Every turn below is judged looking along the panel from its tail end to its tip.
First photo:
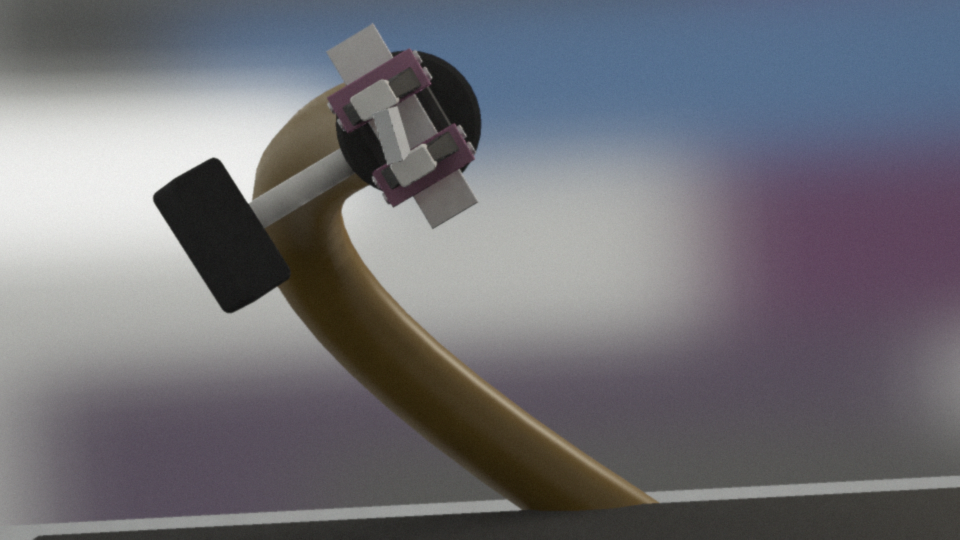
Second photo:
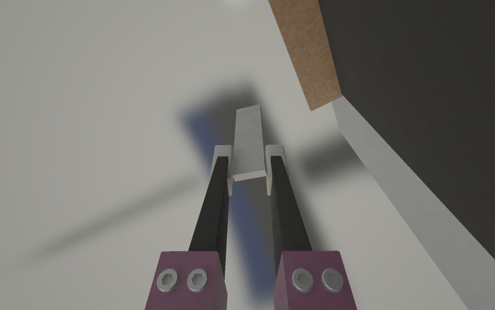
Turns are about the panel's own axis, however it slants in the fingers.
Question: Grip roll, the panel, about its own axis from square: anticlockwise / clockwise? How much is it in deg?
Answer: 15° anticlockwise

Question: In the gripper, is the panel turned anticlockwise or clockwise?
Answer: anticlockwise

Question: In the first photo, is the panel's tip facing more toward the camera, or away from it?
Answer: toward
